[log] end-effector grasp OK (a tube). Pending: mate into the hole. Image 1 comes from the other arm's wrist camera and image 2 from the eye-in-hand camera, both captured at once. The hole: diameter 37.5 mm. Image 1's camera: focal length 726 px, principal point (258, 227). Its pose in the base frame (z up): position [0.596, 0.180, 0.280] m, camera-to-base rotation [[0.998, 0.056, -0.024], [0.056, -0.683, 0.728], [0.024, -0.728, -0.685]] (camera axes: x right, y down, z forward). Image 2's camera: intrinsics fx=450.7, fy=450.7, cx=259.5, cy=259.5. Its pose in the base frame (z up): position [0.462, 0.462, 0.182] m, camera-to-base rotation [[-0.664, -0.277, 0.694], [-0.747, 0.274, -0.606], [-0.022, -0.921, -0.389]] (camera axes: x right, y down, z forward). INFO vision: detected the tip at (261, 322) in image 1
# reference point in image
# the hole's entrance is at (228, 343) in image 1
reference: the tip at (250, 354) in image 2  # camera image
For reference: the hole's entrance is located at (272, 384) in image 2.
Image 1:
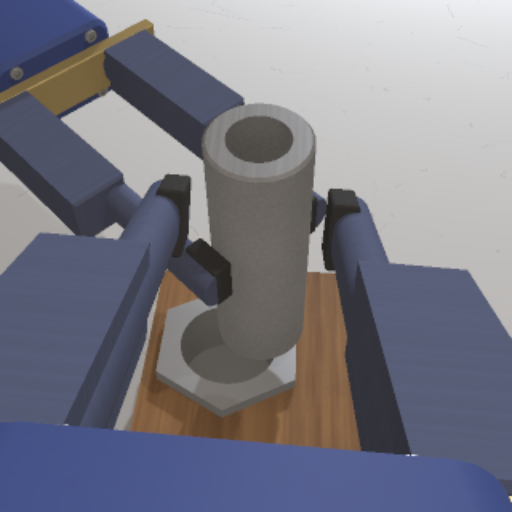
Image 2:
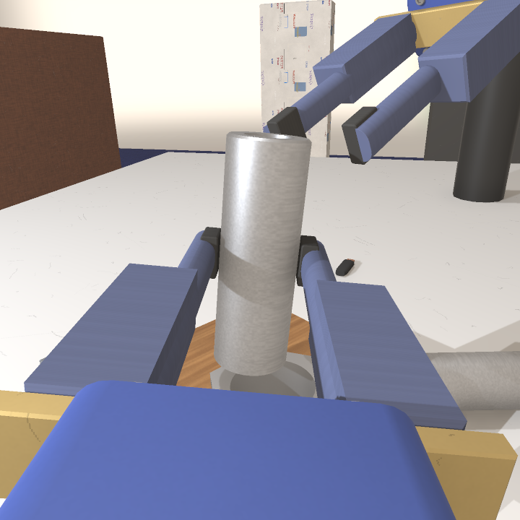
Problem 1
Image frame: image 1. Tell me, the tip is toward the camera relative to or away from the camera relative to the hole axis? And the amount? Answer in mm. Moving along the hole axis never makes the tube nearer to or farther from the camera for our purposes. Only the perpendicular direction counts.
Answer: away, 1.7 mm

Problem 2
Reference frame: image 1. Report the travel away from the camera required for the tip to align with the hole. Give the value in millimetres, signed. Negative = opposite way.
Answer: -1.7

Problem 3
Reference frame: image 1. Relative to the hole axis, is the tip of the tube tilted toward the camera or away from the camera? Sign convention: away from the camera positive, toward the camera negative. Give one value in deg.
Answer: 7

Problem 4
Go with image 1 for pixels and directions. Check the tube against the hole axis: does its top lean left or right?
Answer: left

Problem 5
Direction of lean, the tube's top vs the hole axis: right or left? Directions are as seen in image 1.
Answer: left
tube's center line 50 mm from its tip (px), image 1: (260, 239)
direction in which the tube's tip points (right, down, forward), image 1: [0.01, 0.64, 0.77]
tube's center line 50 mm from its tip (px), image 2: (259, 248)
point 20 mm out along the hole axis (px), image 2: (272, 346)
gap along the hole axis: 10.7 mm
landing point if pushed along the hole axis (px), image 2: (250, 374)
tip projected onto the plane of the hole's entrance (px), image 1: (260, 340)
